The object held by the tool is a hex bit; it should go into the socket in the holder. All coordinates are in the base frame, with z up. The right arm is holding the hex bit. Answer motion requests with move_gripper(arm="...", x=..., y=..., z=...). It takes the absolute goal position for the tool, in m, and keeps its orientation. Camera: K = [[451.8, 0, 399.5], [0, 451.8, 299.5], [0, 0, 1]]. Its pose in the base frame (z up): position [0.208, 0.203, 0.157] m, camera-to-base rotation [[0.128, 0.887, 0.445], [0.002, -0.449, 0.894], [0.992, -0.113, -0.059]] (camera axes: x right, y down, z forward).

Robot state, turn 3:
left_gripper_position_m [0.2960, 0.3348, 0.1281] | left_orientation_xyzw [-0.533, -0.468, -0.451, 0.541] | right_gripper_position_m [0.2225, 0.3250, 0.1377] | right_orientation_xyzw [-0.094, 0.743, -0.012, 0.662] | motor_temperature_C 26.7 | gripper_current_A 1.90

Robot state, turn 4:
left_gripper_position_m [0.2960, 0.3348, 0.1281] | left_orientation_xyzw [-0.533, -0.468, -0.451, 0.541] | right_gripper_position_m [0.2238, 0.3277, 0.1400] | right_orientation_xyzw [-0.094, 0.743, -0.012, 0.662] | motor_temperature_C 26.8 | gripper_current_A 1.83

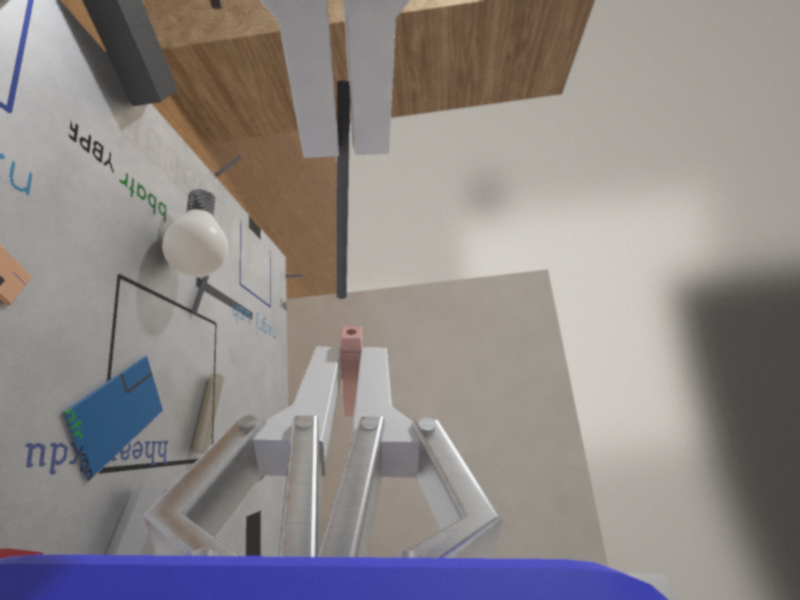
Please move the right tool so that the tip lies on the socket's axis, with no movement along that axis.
move_gripper(arm="right", x=0.2238, y=0.3315, z=0.1423)

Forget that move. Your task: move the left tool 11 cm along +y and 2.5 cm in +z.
move_gripper(arm="left", x=0.2960, y=0.4448, z=0.1531)
